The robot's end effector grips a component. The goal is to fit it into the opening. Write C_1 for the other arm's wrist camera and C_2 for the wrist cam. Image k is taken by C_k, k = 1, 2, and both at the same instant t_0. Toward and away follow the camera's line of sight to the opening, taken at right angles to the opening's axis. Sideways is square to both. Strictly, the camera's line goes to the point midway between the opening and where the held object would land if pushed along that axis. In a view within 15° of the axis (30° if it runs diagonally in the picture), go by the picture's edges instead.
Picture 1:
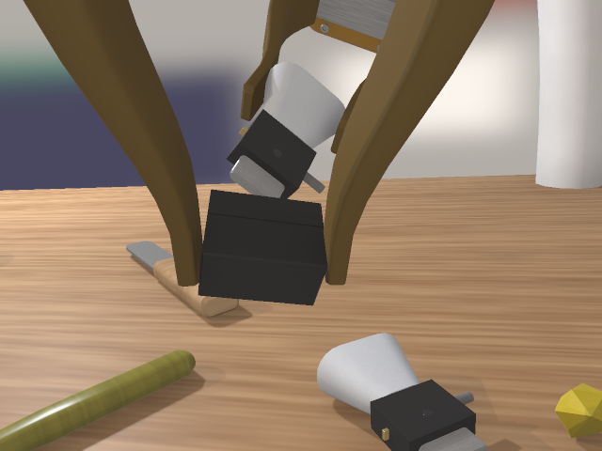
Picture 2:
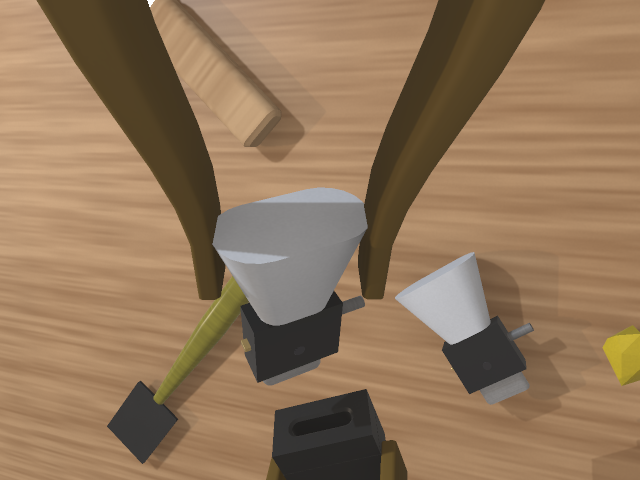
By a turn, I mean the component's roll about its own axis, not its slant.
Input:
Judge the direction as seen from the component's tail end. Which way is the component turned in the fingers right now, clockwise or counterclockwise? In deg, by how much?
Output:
24 degrees counterclockwise

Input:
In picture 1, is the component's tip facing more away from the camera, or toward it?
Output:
toward

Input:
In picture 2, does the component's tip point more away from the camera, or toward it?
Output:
away
